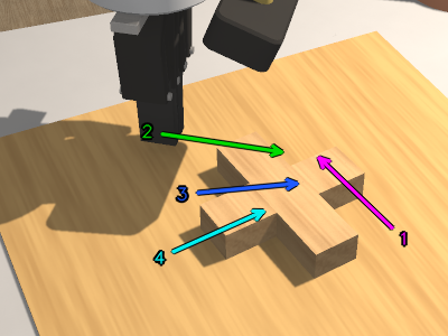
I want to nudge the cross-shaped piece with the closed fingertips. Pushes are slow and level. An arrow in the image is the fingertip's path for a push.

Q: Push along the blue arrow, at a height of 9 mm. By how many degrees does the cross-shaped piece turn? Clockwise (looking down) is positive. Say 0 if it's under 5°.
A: 25

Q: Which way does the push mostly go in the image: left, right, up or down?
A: right

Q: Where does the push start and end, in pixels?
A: From [198, 192] to [296, 183]
